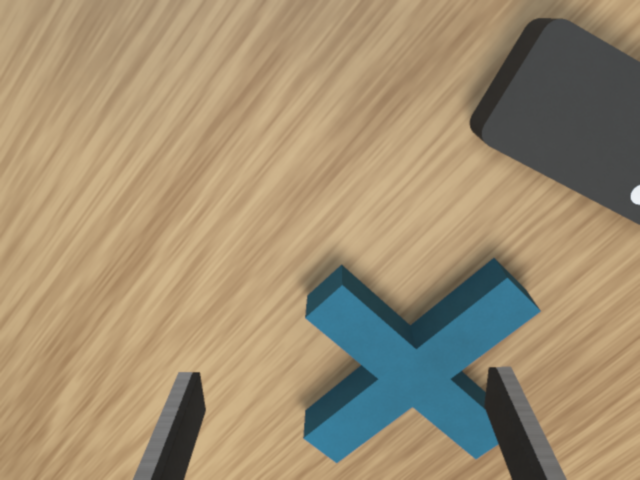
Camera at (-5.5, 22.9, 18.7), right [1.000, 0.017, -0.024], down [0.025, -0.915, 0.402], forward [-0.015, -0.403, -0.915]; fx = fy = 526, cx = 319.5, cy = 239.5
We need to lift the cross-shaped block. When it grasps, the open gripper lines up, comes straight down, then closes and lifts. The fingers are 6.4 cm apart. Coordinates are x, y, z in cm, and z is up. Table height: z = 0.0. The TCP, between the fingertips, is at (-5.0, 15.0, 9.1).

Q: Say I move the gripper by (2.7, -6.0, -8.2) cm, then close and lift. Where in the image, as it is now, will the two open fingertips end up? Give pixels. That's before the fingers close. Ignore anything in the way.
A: (321, 377) and (477, 374)

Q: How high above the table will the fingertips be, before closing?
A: 1.0 cm

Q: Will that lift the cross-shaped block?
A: Yes.
